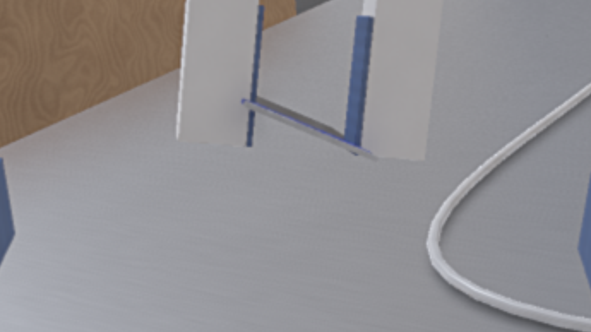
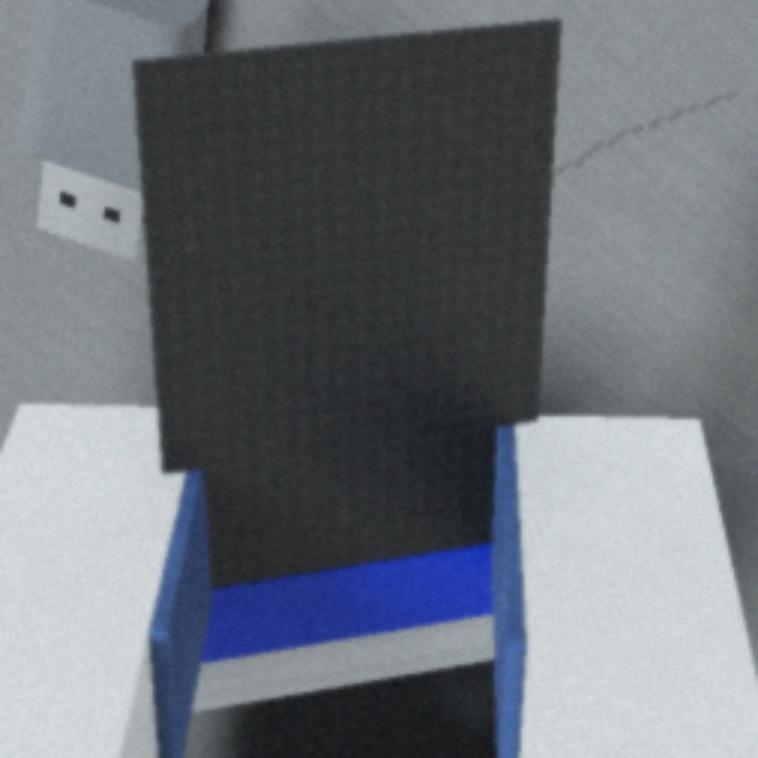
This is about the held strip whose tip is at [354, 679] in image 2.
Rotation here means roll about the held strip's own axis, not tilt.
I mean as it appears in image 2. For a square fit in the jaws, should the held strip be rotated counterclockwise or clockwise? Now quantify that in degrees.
Clockwise, 18 degrees
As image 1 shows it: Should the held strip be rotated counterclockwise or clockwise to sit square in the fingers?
Counterclockwise
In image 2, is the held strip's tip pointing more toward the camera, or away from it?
Away
